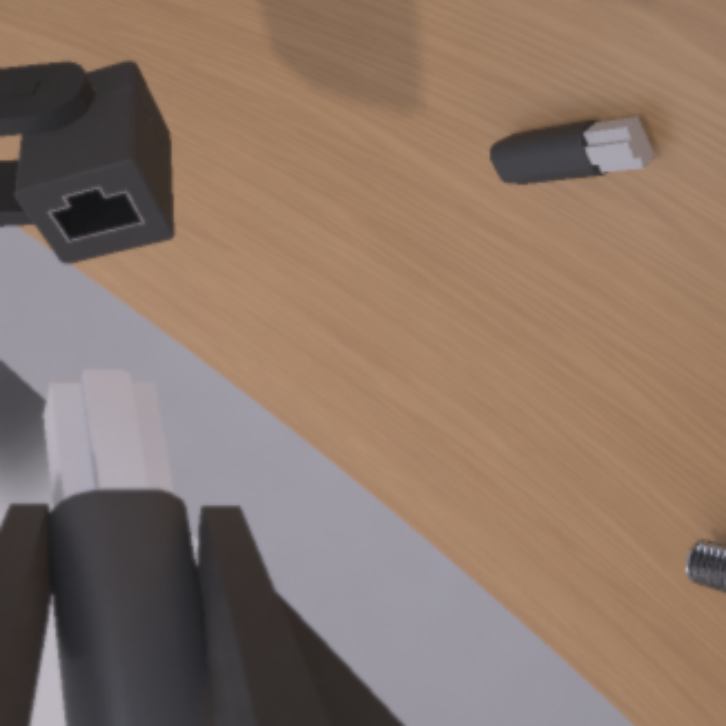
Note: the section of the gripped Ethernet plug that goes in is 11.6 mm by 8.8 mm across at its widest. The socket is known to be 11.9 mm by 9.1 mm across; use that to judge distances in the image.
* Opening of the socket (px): (96,216)
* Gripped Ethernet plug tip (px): (97,396)
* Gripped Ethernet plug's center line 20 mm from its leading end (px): (120,558)
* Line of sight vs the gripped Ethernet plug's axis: 56.6°
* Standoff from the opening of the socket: 41.1 mm
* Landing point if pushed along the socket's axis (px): (104,147)
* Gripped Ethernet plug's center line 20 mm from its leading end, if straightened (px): (94,562)

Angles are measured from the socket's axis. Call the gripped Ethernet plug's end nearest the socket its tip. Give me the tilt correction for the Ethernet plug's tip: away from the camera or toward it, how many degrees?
Toward the camera, 2.1°

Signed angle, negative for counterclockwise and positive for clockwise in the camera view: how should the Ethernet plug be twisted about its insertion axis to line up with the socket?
-32.1°

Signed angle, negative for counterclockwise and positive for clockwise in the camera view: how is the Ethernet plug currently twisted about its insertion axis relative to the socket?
32.1°

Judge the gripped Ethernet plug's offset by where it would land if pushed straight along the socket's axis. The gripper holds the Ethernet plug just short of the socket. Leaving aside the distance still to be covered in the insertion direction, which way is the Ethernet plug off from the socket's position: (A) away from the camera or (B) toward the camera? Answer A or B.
B

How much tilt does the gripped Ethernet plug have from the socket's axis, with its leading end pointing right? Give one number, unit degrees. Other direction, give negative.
-7.7

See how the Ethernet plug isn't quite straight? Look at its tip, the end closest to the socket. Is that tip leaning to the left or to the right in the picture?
Left
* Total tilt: 8.0°
